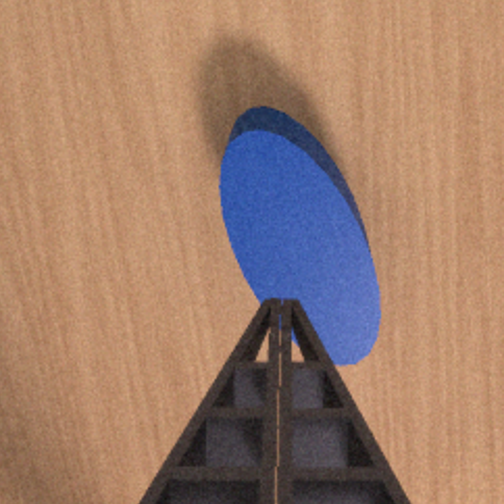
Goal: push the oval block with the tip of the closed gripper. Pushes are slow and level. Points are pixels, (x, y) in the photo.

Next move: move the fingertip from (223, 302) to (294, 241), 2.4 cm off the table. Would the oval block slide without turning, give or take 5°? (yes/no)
yes
